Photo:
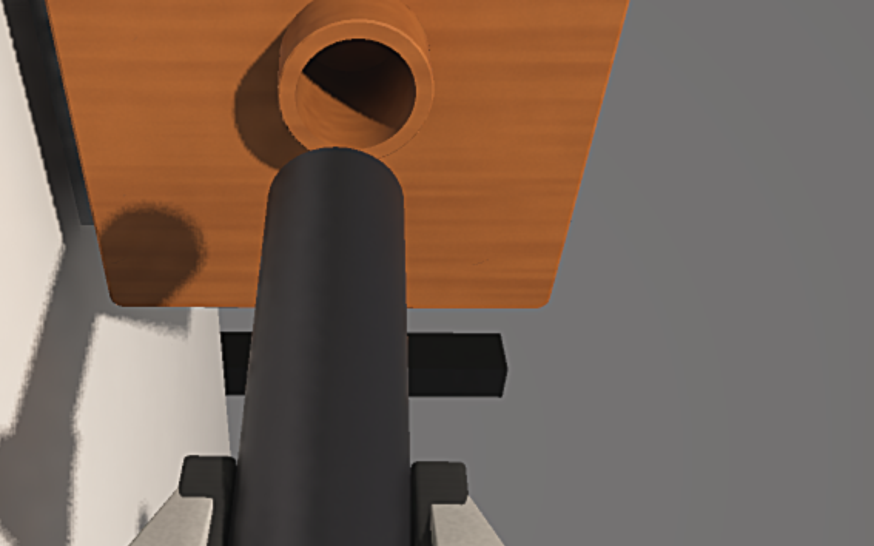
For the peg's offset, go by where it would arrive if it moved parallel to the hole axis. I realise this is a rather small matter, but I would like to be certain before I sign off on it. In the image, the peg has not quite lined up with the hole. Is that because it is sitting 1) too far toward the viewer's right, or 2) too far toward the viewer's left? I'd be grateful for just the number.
2
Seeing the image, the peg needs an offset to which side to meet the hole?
The right
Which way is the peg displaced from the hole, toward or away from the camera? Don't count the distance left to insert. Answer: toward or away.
toward
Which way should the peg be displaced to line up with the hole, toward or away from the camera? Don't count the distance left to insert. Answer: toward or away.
away
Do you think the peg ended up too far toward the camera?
Yes
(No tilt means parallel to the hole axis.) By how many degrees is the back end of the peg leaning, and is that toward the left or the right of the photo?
2°, toward the left.
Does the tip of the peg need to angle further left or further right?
Further left
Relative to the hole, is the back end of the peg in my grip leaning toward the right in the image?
No
